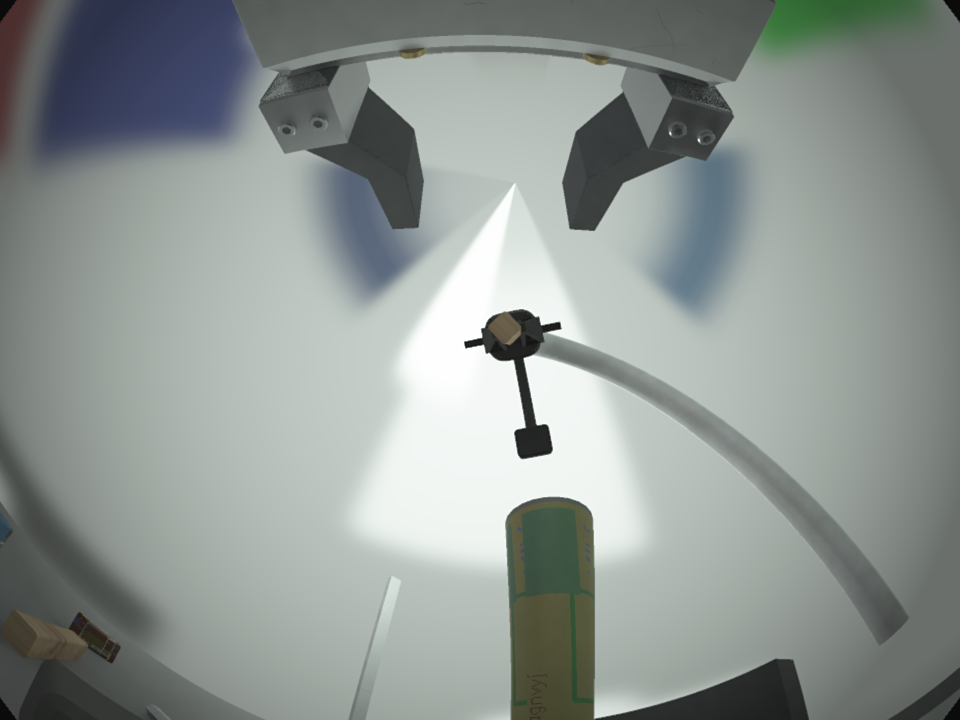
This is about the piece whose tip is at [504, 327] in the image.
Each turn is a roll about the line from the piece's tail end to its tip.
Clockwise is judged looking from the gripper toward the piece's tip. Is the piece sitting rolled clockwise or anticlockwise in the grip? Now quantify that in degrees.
Clockwise, 32°

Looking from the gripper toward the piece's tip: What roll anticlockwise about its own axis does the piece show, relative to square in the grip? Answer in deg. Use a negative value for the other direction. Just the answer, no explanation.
-32
